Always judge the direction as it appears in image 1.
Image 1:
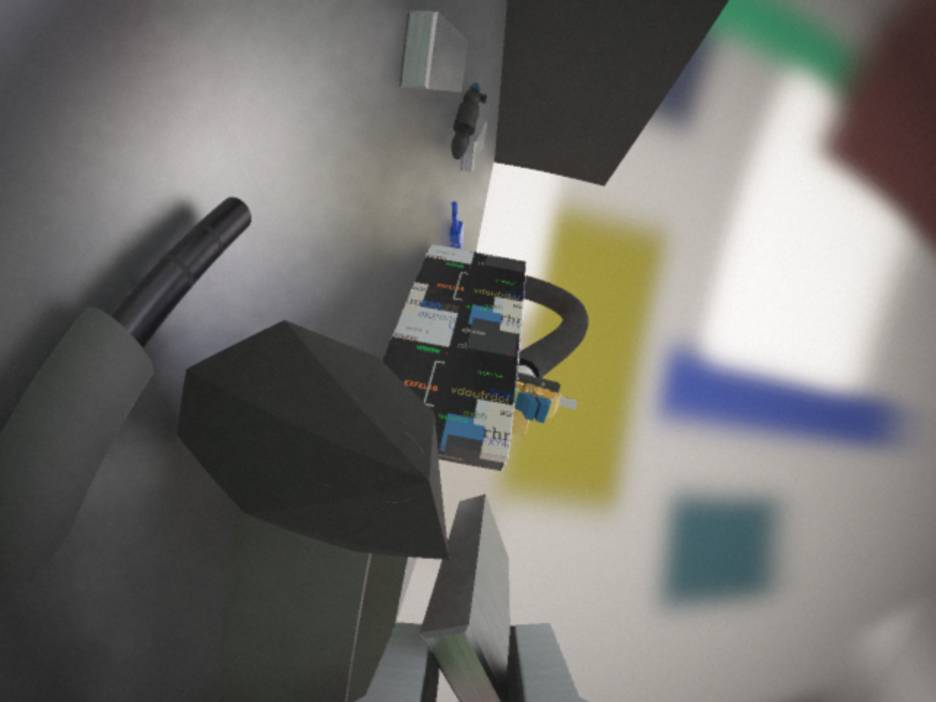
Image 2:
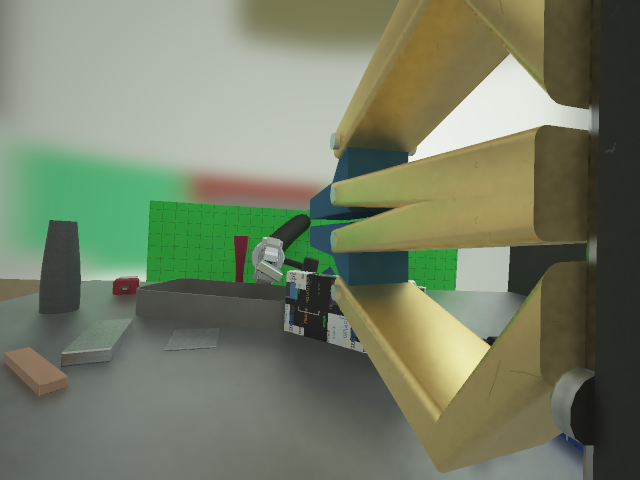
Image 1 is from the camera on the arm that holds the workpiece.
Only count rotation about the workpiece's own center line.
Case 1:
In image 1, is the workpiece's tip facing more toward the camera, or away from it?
Away
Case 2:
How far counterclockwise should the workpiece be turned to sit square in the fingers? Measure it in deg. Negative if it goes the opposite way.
-19
